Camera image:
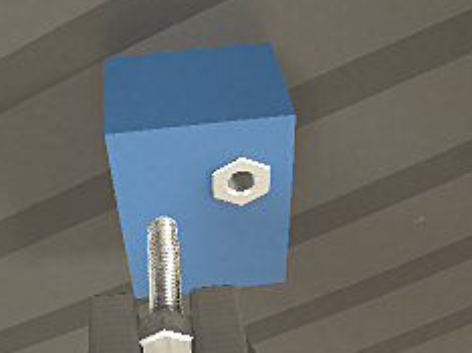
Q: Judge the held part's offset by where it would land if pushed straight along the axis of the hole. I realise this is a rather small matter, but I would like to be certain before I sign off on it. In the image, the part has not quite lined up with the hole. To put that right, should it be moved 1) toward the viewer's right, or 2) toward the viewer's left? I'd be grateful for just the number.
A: 1
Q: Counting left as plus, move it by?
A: -19.4 mm
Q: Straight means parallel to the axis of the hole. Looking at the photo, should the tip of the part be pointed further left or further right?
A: It should be pointed further left.
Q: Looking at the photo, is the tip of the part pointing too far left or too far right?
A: It's pointing too far right.
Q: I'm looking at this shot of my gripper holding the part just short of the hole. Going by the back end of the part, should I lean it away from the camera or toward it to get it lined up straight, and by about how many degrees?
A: Away from the camera, 3°
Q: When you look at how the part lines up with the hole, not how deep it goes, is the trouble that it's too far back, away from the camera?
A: No
